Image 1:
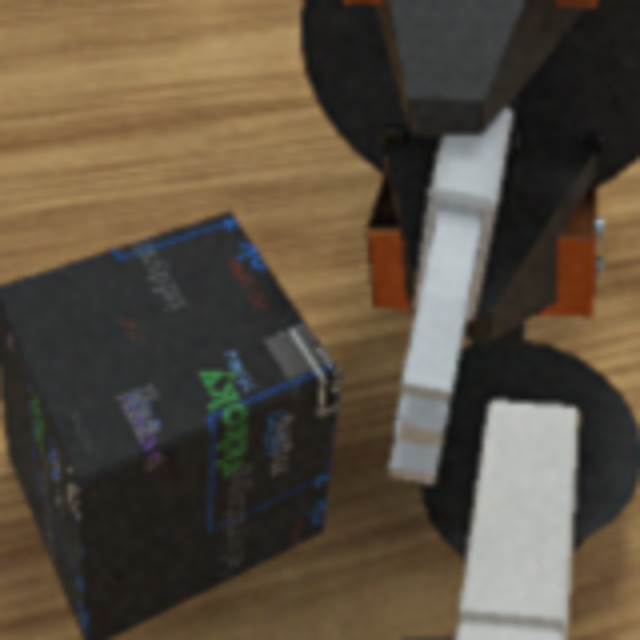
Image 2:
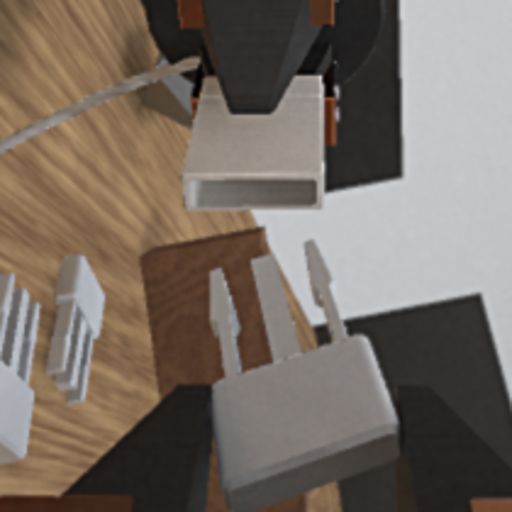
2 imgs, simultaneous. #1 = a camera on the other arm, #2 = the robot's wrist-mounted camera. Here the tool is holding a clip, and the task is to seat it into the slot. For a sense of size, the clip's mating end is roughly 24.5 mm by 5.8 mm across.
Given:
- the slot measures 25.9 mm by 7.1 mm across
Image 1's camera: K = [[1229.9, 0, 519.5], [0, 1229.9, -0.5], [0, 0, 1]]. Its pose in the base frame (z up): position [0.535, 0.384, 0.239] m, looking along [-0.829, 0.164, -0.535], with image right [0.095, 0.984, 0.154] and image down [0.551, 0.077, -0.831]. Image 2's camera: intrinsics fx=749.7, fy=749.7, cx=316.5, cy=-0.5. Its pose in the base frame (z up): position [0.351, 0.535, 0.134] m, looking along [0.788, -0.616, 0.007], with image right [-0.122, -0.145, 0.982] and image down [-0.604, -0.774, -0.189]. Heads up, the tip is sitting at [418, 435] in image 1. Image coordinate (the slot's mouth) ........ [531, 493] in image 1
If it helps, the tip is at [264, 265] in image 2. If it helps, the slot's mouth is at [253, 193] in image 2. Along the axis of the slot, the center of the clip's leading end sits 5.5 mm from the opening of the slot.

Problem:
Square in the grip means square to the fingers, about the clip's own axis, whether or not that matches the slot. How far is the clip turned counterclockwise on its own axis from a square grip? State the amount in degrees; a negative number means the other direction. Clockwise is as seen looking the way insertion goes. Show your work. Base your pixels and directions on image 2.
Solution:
Across its tip, its midline runs from [212, 281] to [316, 248]
Square in the fingers, that would run from [210, 274] to [317, 256]
So it's rolled about 11° counterclockwise
Final answer: +11

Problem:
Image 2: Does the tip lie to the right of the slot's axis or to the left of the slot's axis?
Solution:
right

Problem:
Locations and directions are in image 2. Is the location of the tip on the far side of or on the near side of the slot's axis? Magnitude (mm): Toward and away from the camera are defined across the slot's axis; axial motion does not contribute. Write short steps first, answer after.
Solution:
Image 2: tip at [264, 265], slot at [253, 193]
Image 1: tip at [418, 435], slot at [531, 493]
Let g be the gap along the axis, d the offset away from image 2's camera, and s the offset to the right in image 2
s ≈ 3.7 mm
In image 2 it looks 13.9 mm out along the axis: 0.67 g + 0.75 d - 0.01 s = 13.9
In image 1 it looks -14.2 mm across the axis (right is positive): -0.99 d - 0.17 s = -14.2
Solving: g = 5.5 mm, d = 13.7 mm
Final answer: far side, 13.7 mm

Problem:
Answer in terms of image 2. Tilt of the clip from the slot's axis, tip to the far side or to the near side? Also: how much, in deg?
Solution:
far side, 3°

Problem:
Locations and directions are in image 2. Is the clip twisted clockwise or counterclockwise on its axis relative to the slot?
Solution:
counterclockwise

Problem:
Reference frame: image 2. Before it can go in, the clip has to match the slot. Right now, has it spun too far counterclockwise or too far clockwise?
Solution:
counterclockwise

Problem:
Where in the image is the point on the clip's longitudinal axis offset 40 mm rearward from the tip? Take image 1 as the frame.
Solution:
[467, 184]

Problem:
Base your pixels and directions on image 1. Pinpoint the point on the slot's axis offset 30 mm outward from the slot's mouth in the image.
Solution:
[548, 318]

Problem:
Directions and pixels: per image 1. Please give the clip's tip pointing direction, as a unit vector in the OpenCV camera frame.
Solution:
[-0.12, 0.65, -0.75]

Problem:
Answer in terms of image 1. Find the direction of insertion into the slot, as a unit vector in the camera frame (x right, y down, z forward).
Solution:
[-0.09, 0.45, -0.89]

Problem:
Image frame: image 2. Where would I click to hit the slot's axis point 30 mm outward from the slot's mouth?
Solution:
[240, 316]

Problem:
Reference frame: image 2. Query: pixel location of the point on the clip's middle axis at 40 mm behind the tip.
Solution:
[310, 449]

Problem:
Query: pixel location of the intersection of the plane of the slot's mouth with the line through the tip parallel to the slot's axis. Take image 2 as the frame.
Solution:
[266, 244]

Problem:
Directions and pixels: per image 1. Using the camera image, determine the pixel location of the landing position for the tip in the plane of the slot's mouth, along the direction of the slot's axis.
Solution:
[411, 471]

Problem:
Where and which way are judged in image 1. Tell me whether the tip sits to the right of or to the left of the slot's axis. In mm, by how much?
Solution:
left, 14.3 mm

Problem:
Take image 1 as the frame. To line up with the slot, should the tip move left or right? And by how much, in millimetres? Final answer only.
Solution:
right, 14.3 mm
